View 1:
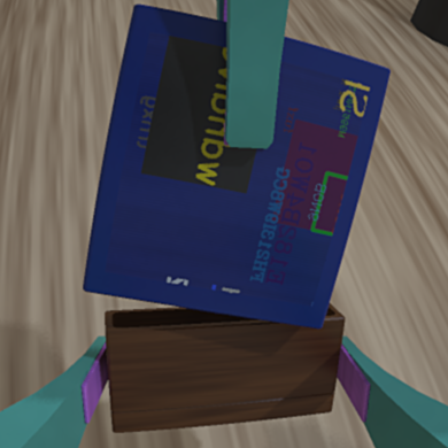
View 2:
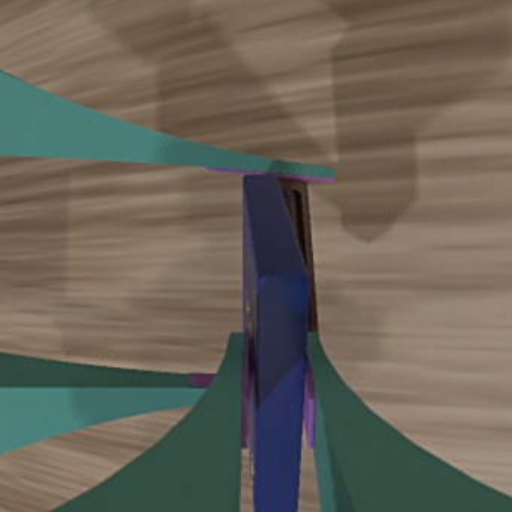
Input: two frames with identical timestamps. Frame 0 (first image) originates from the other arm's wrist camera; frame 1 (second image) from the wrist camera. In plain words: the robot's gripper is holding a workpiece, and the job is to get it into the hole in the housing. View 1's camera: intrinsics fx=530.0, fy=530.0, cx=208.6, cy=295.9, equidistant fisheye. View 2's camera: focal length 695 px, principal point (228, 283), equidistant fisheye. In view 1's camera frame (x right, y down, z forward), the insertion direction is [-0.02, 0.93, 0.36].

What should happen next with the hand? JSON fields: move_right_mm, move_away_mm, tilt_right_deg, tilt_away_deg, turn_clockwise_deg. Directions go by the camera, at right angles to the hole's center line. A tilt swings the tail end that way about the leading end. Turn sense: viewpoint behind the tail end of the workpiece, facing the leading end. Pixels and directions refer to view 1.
{"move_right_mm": 4.8, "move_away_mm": 9.2, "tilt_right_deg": -11, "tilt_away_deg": -2, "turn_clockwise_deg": -5}
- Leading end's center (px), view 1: (205, 304)
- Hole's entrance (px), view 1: (226, 314)
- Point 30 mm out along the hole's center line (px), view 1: (230, 185)
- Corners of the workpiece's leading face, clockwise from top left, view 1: (85, 278), (312, 315), (323, 330), (81, 291)
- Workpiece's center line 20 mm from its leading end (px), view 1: (225, 214)
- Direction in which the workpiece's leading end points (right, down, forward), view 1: [-0.21, 0.92, 0.32]
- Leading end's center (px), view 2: (259, 277)
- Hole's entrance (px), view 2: (291, 294)
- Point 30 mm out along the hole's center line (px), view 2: (305, 330)
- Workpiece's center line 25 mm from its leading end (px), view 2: (266, 326)
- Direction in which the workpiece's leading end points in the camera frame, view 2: [-0.02, -0.41, 0.91]
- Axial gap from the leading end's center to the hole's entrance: 5.9 mm
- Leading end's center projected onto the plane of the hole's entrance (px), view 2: (258, 272)
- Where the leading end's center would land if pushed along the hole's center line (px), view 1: (204, 329)

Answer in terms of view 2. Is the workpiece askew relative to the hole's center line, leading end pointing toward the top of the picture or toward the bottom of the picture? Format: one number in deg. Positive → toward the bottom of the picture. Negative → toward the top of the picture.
-11

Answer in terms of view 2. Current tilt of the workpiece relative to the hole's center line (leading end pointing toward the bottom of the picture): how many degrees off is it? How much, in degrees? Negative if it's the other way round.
-11
